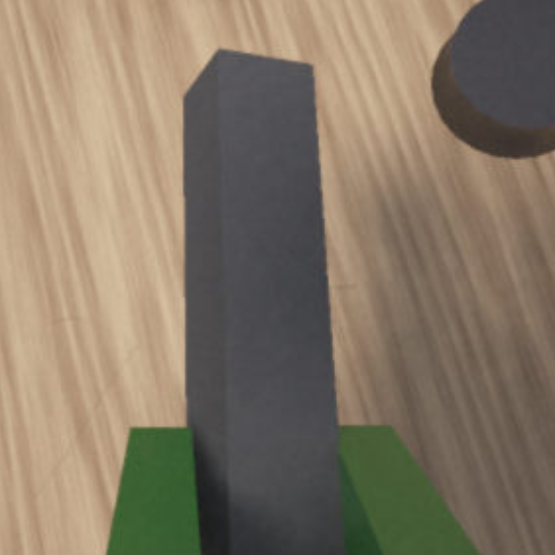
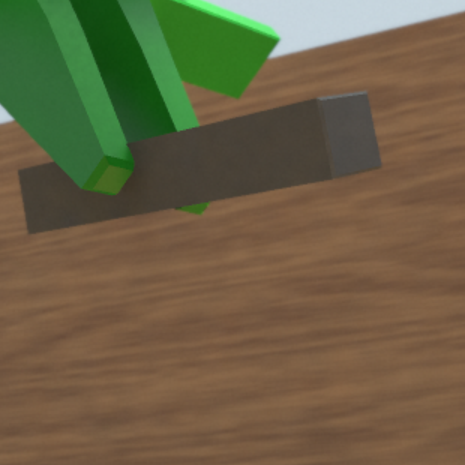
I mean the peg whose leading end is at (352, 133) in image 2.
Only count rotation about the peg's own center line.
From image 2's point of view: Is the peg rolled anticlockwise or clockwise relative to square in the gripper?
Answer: anticlockwise
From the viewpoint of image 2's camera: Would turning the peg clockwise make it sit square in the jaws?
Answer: yes
